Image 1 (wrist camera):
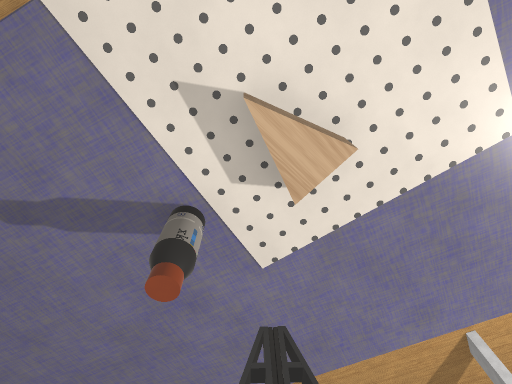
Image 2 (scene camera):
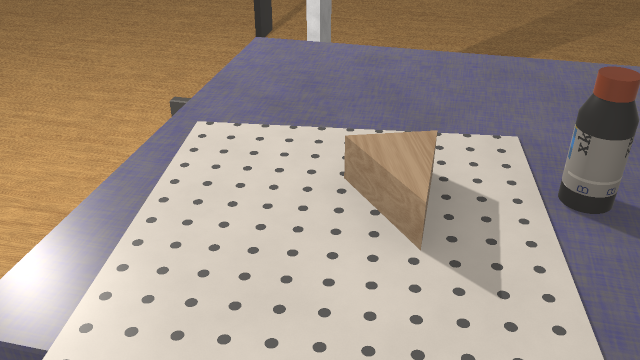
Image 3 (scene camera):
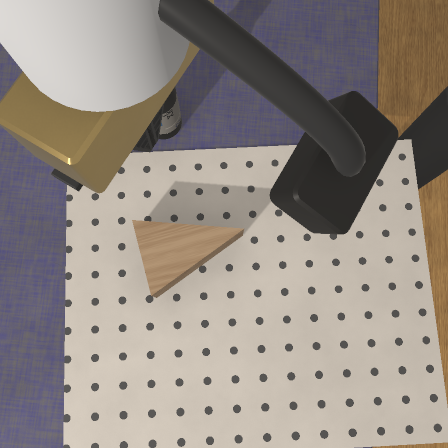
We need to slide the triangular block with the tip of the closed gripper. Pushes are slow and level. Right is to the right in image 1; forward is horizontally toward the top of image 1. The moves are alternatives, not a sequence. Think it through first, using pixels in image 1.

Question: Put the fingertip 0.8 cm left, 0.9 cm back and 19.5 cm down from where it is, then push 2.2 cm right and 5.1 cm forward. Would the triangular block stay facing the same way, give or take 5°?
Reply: Center of mass: (296, 147)
Path: (249, 174) to (272, 125)
Looking along the push, its line passes 2.7 cm left of the center of mass.
Pushing on the left turns it clockwise.
Answer: No.

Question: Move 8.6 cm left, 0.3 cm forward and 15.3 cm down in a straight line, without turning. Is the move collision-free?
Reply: Path of the gripper's tip: (272, 332) to (161, 181)
Height above the table: 19.9 cm to 4.6 cm
Nothing is in the way.
Answer: Yes.

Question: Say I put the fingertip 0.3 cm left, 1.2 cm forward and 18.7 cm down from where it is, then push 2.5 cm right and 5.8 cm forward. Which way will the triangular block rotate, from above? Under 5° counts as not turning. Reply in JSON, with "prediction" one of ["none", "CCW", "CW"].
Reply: Center of mass: (296, 147)
Path: (253, 157) to (281, 95)
Looking along the push, its line passes 3.2 cm left of the center of mass.
Pushing on the left turns it clockwise.
Answer: {"prediction": "CW"}
